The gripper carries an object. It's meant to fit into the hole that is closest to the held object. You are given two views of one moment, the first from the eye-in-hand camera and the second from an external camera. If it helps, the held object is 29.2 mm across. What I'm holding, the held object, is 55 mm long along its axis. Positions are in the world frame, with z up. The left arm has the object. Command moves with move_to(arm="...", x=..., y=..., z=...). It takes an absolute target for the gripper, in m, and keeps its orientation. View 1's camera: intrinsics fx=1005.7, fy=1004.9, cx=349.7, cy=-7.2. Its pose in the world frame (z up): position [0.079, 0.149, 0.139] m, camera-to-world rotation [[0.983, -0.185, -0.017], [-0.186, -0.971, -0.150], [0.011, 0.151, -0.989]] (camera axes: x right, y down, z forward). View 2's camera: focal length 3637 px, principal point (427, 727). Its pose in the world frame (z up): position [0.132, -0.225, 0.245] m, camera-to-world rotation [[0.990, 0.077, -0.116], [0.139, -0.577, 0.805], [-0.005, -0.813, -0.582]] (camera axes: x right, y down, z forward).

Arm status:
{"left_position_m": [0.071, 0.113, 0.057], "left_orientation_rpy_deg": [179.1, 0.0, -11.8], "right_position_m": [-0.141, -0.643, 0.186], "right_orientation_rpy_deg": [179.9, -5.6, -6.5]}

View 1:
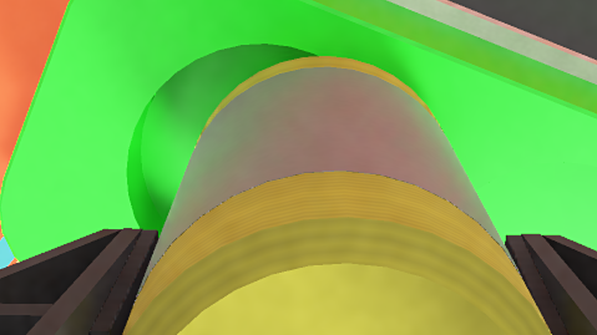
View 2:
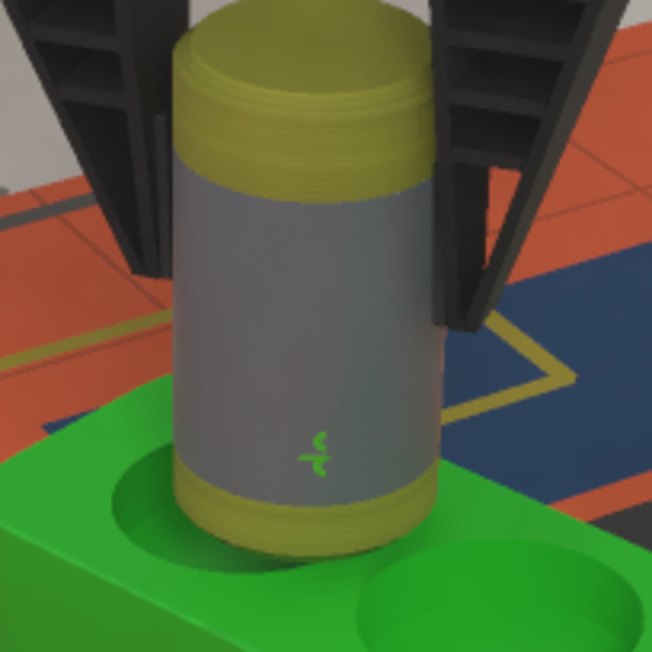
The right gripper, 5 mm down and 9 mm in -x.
move_to(arm="right", x=-0.150, y=-0.643, z=0.181)

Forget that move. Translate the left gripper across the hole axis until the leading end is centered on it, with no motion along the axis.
move_to(arm="left", x=0.064, y=0.114, z=0.057)
